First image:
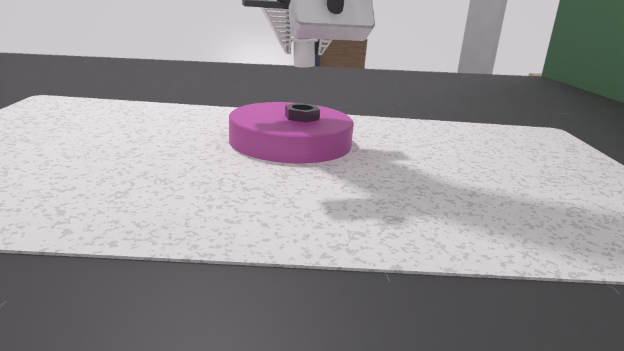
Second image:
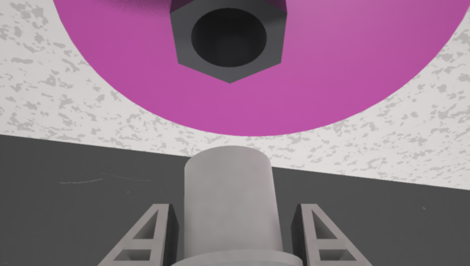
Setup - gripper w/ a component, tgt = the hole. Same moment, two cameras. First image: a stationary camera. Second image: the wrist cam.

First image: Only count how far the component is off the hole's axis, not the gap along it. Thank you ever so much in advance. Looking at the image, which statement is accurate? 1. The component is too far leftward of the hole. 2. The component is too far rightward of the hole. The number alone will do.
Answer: 1
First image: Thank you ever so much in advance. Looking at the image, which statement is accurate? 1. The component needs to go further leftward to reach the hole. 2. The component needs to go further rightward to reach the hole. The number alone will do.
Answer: 2
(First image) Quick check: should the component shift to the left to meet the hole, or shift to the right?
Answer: It should shift to the right.
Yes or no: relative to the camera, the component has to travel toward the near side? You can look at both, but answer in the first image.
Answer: Yes
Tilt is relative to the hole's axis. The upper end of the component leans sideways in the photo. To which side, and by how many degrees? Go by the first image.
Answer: Left, 4.0°
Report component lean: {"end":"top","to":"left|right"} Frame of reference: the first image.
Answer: {"end":"top","to":"left"}
